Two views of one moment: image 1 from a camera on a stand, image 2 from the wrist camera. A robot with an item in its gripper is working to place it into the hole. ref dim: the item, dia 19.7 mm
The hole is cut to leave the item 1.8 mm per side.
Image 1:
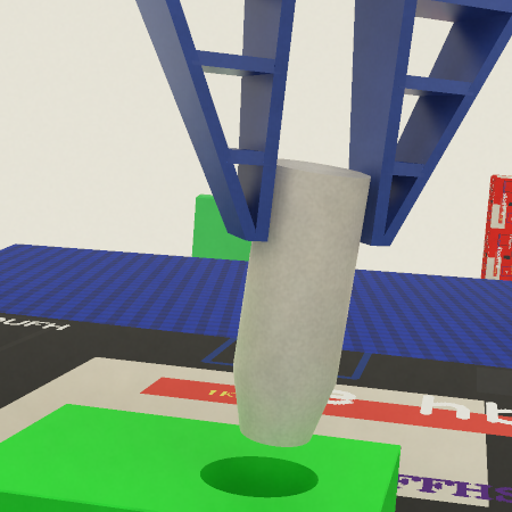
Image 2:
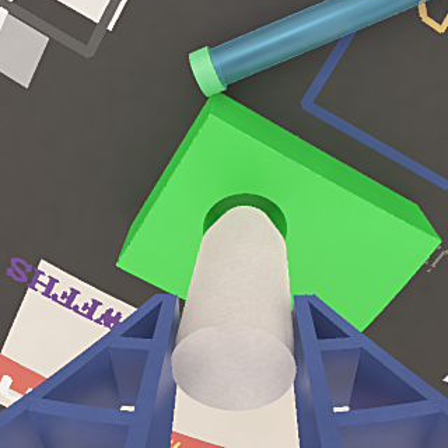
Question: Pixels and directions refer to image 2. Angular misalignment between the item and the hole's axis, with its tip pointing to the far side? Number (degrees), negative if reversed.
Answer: 5
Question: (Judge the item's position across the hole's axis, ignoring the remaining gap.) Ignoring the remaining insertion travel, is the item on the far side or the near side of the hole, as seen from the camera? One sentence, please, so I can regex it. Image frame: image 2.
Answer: It is on the near side.
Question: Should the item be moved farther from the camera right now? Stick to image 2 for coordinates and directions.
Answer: Yes
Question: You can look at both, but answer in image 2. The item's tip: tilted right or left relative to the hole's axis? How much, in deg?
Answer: right, 3 deg
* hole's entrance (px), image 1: x=259, y=475
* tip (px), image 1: x=275, y=432
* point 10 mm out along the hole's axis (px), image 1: x=263, y=426
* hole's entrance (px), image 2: x=245, y=230
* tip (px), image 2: x=245, y=230
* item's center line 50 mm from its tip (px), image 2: x=233, y=366
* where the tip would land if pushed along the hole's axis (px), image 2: x=244, y=209
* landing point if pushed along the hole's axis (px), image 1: x=271, y=487
